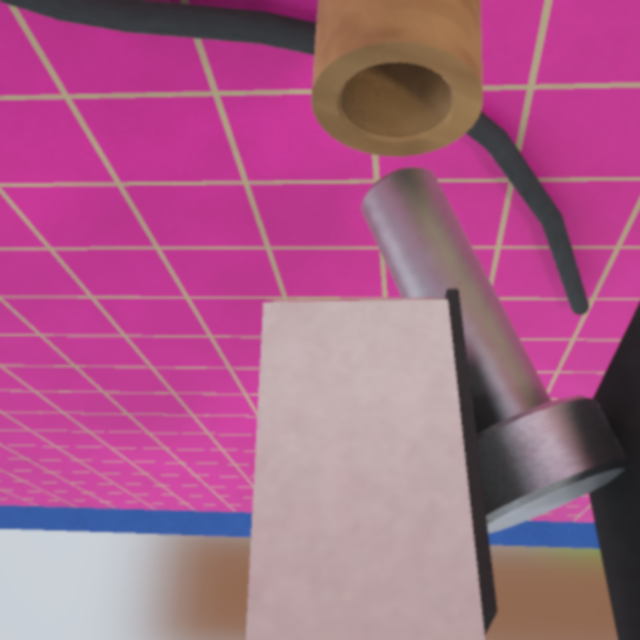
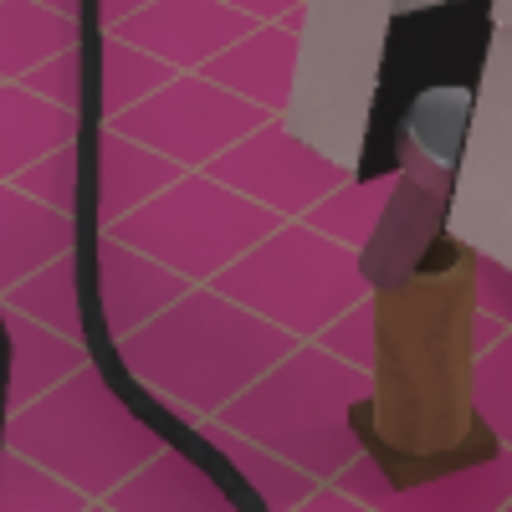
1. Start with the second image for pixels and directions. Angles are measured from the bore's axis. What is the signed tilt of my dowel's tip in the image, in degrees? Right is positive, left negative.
-18°

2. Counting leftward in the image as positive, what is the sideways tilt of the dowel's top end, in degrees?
-18°

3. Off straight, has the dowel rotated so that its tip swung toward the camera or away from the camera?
Away from the camera

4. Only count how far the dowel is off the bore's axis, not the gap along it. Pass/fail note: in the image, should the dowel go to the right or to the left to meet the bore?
To the right

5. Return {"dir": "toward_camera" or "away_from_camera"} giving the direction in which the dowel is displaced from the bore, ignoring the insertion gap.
{"dir": "toward_camera"}

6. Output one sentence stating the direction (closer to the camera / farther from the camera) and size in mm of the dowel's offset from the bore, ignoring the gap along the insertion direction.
The dowel is 6.8 mm closer to the camera.

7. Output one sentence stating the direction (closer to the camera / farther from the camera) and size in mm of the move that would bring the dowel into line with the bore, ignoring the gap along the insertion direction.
Move it 6.8 mm farther from the camera.
